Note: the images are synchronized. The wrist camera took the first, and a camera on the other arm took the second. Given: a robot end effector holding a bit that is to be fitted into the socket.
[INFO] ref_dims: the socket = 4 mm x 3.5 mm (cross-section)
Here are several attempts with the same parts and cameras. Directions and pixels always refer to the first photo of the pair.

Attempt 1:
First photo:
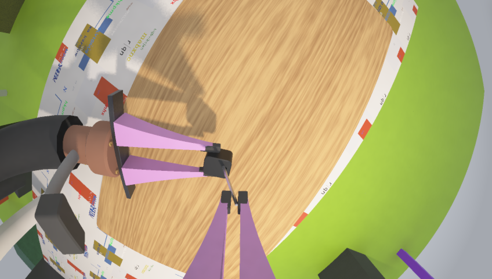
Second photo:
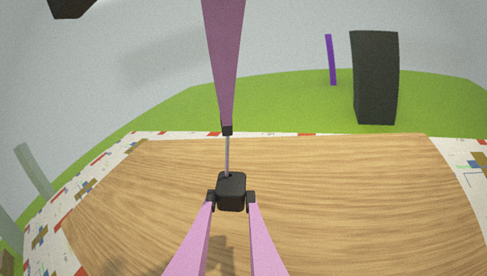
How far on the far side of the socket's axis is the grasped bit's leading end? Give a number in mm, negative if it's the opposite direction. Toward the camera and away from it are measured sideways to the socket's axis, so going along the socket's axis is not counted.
-2.2
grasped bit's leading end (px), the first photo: (223, 166)

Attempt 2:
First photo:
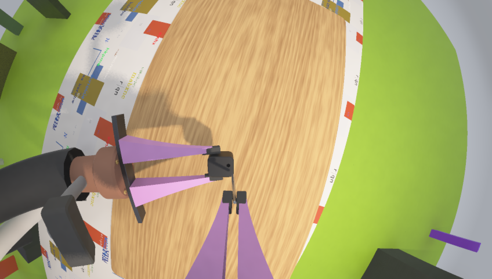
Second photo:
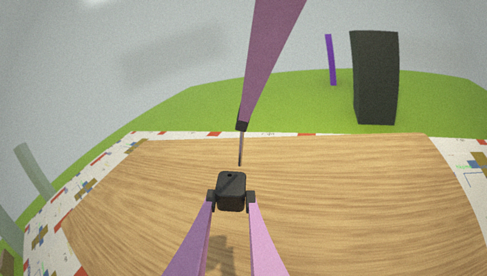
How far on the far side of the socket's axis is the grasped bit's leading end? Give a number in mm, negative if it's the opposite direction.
7.7
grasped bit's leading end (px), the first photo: (232, 175)

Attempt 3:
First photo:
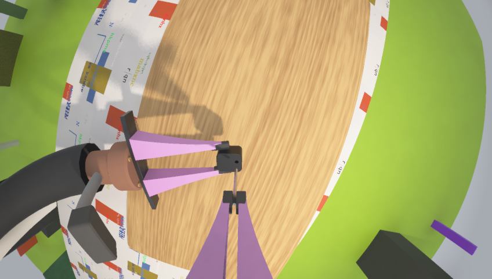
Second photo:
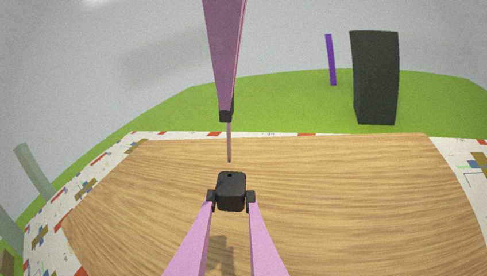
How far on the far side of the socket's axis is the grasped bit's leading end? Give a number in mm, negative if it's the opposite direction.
0.0
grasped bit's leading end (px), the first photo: (236, 169)

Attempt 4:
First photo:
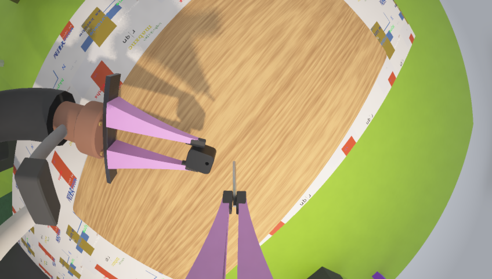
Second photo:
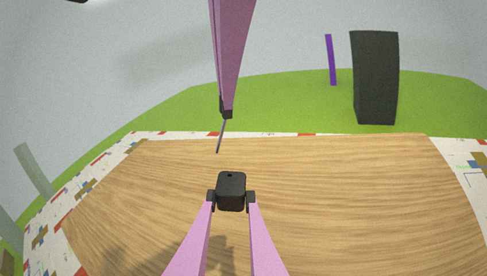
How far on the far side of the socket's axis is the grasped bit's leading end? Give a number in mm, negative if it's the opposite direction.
-10.6
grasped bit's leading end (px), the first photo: (234, 161)
